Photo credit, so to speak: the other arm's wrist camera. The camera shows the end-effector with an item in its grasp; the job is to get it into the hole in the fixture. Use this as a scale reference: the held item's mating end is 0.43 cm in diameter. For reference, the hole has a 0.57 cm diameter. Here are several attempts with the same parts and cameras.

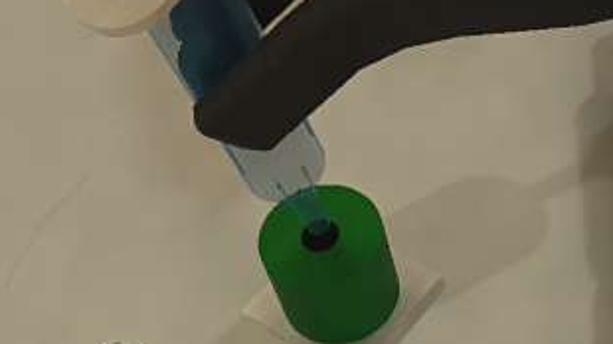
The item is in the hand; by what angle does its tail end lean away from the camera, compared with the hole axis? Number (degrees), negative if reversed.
-5.0
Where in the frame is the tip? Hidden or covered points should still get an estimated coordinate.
[318, 224]
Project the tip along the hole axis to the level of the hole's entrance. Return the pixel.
[321, 232]

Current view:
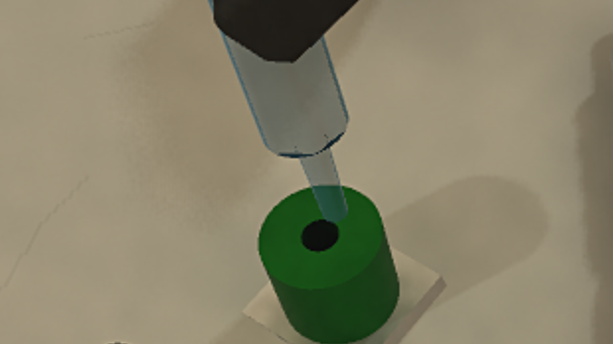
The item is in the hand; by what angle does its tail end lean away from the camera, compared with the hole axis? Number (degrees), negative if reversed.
6.8
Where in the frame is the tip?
[335, 212]
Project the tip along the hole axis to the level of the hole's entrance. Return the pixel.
[353, 266]

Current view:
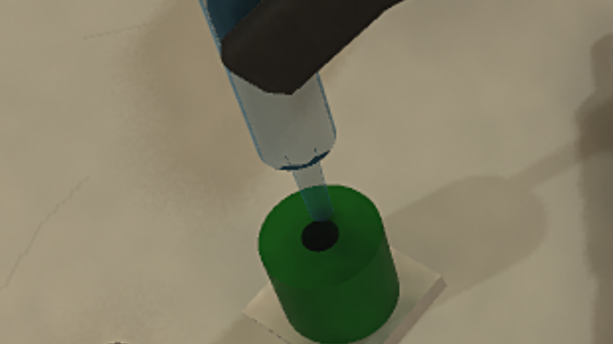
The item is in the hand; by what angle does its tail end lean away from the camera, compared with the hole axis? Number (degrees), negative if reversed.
2.4
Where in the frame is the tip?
[321, 212]
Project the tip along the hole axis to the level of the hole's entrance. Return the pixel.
[322, 215]

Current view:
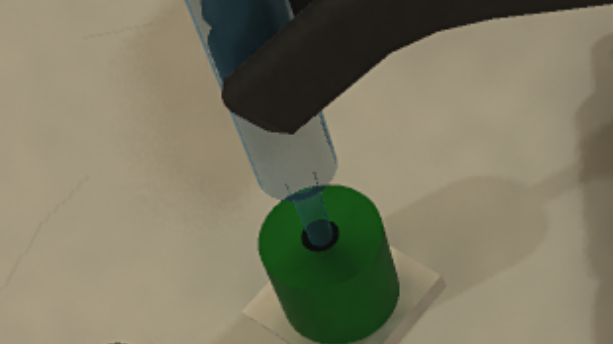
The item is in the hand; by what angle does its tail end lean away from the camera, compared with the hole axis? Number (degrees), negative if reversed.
-0.1
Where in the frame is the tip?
[321, 236]
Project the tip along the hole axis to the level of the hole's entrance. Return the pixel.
[321, 236]

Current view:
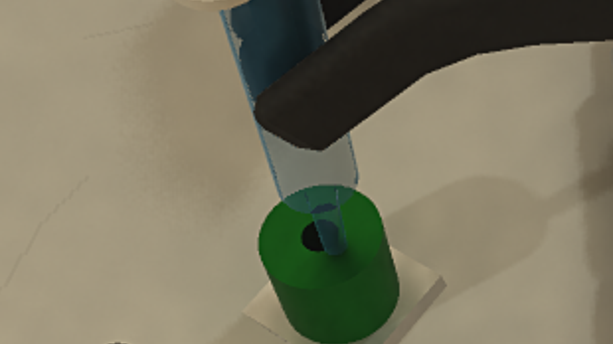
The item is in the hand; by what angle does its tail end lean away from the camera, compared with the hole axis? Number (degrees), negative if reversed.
-2.1
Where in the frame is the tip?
[335, 245]
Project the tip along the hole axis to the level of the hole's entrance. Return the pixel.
[335, 246]

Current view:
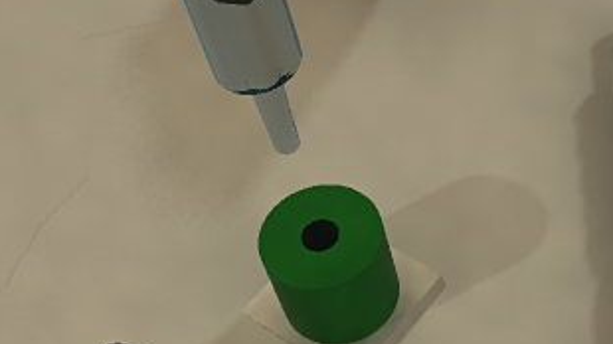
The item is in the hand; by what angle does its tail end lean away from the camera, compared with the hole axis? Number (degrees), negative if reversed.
0.0
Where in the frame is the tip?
[287, 144]
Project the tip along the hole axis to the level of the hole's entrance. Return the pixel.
[320, 235]

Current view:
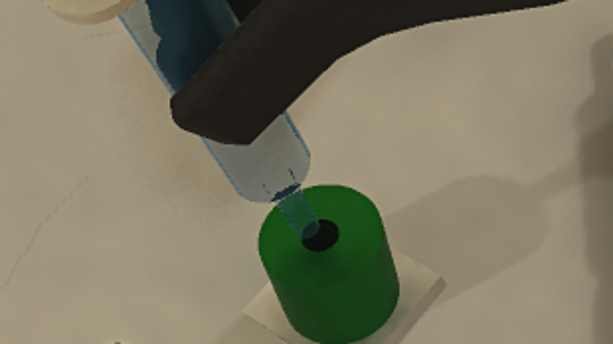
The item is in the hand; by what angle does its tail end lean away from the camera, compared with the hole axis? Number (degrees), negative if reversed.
-2.5
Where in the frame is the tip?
[307, 228]
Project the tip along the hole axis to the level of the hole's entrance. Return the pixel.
[311, 238]

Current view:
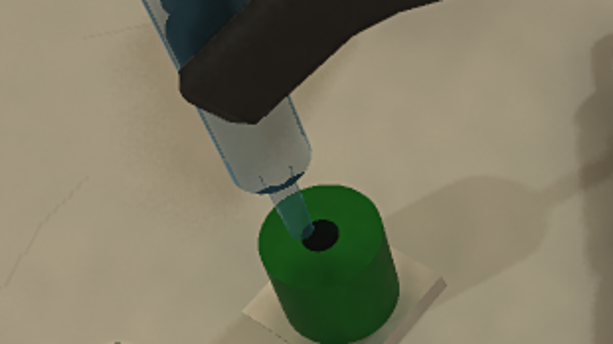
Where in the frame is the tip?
[301, 229]
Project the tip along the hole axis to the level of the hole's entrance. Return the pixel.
[309, 251]
